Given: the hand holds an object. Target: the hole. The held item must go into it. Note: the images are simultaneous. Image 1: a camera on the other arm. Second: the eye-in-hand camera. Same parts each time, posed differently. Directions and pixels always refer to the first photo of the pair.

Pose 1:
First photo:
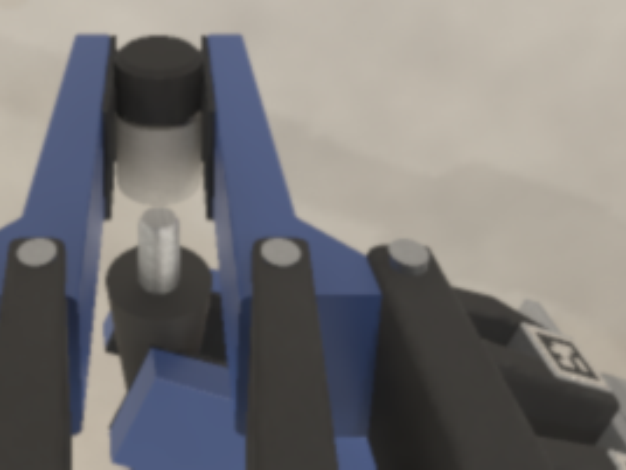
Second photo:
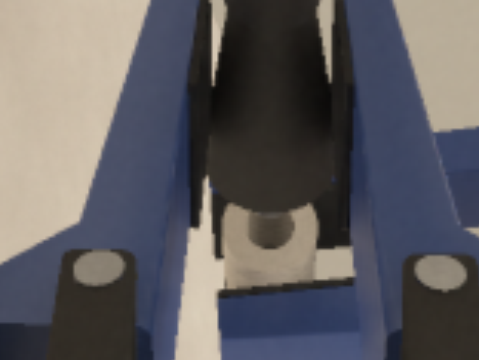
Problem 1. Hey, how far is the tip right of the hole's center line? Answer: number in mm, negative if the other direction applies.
0.0

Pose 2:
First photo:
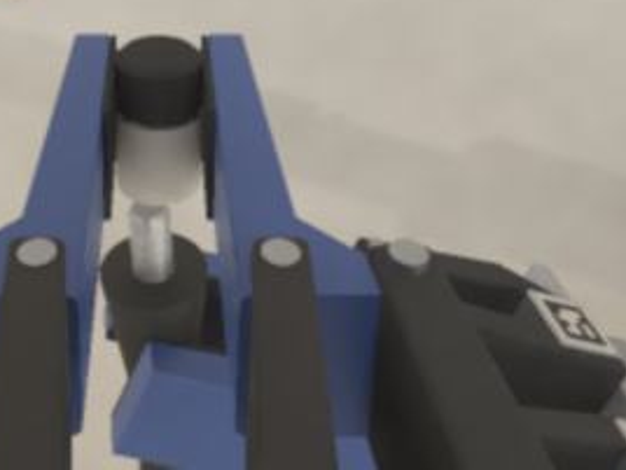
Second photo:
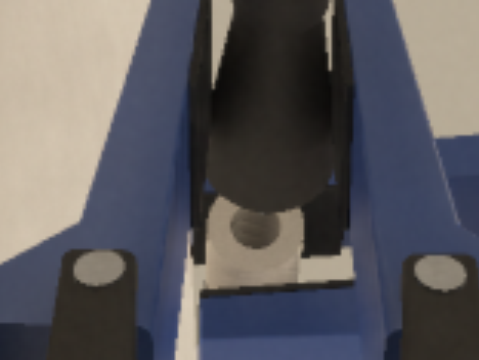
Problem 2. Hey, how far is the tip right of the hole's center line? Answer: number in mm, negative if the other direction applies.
-2.0
